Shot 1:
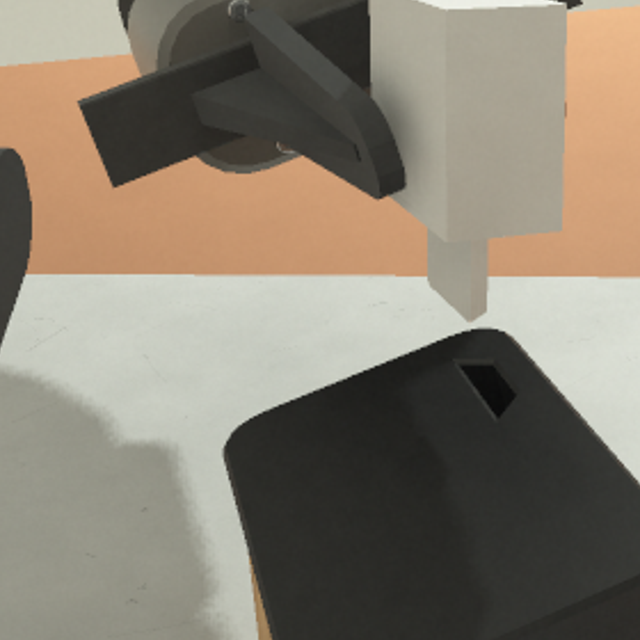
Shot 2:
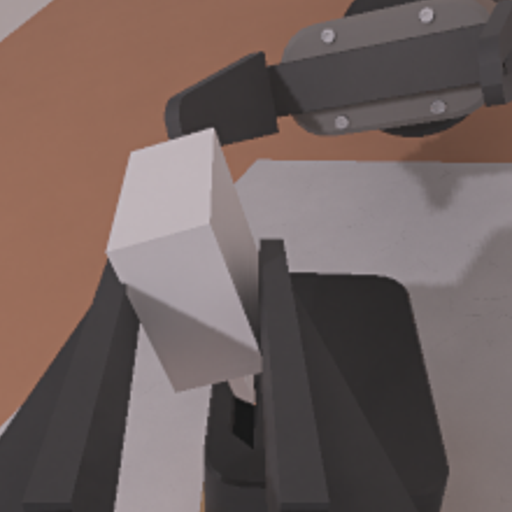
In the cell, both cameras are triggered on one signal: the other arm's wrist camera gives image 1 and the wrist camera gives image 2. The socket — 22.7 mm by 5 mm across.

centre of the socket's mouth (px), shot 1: (489, 381)
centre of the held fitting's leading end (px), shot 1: (460, 302)
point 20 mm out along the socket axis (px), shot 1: (456, 278)
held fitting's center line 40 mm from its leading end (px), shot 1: (461, 65)
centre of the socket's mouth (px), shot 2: (244, 410)
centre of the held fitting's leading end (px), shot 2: (244, 375)
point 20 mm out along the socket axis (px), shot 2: (245, 346)
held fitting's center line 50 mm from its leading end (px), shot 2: (167, 189)
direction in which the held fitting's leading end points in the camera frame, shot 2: [0.30, 0.78, 0.54]
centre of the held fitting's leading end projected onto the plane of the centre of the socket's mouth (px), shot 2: (244, 420)
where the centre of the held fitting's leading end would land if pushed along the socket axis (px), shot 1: (484, 373)
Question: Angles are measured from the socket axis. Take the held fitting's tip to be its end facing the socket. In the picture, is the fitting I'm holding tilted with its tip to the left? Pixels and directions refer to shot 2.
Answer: No
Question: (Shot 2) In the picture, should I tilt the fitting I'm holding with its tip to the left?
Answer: Yes
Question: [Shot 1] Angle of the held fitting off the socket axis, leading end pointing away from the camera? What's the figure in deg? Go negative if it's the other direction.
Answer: -5
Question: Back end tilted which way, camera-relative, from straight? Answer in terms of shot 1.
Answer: Away from the camera.
